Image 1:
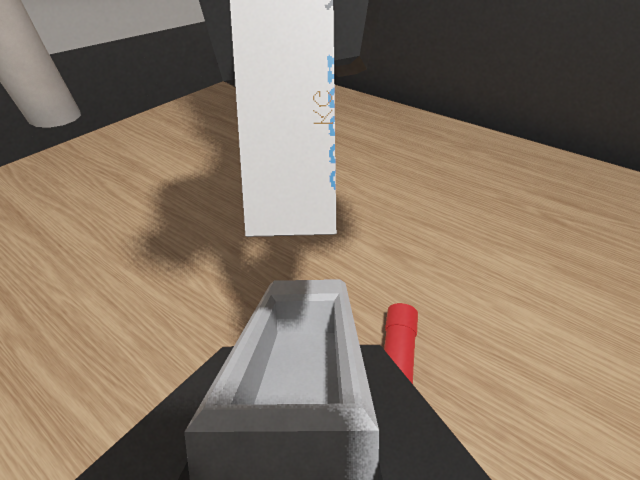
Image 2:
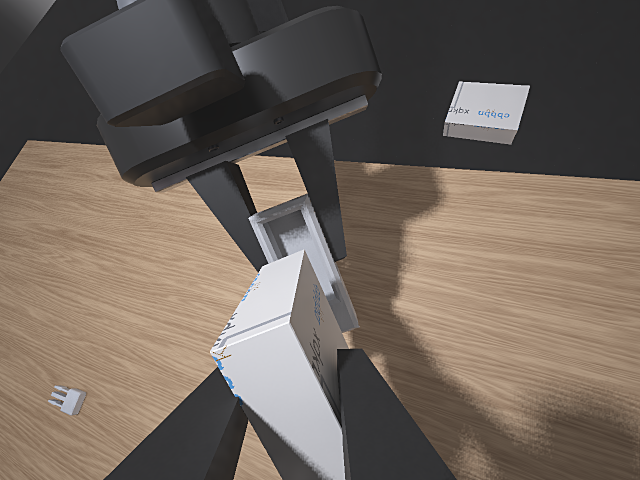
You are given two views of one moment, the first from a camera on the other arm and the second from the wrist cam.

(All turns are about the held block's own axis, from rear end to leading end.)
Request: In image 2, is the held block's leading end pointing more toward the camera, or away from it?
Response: away
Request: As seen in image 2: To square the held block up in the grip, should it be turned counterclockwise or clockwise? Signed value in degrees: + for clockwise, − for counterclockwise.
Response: +22
